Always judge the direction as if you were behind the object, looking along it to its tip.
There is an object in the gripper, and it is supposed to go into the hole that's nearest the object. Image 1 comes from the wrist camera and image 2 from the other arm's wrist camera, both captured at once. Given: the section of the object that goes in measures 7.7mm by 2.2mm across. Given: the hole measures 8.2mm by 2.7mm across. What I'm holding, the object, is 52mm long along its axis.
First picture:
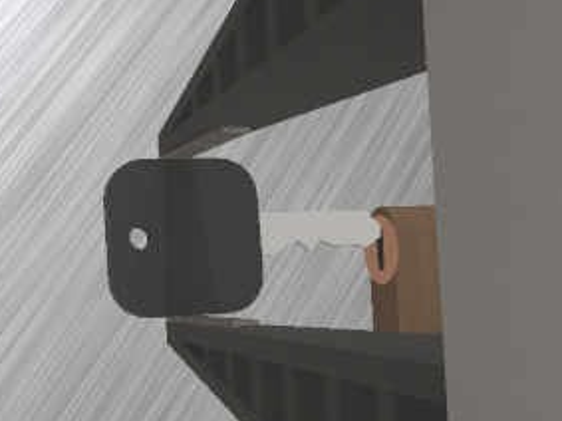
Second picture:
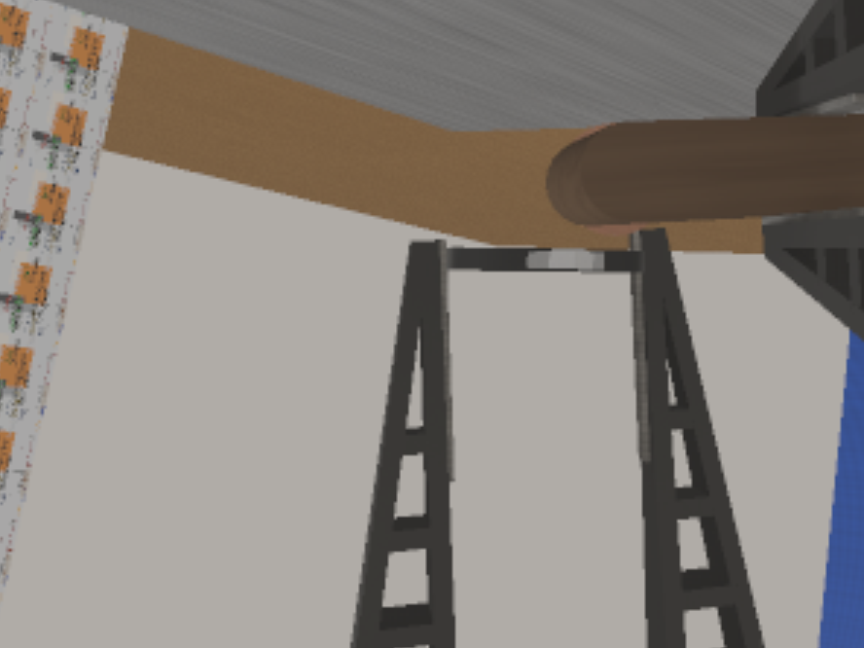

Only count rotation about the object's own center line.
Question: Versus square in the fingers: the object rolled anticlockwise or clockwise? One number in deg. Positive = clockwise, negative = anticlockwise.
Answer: -4
